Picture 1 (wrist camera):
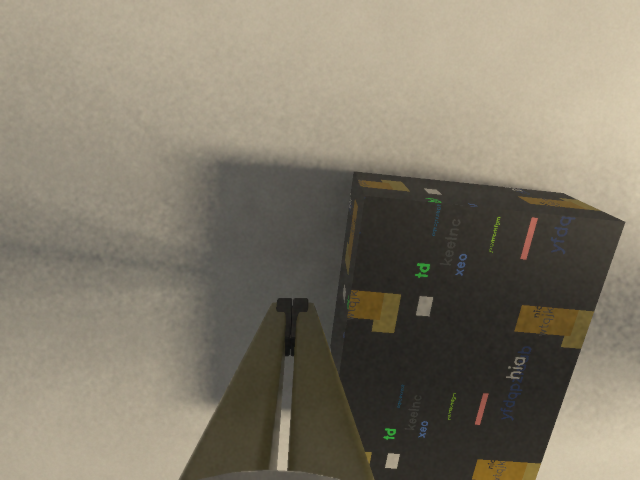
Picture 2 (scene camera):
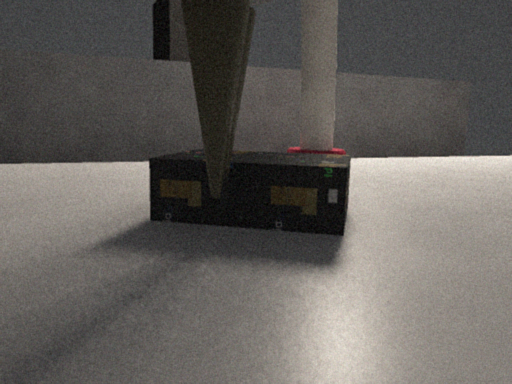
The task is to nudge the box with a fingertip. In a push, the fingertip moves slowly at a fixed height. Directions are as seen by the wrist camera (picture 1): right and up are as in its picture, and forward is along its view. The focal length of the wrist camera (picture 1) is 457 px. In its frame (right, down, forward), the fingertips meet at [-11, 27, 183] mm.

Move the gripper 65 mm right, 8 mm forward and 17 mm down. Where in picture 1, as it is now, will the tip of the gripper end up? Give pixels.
[448, 343]

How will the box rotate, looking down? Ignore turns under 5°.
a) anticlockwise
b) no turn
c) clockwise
b
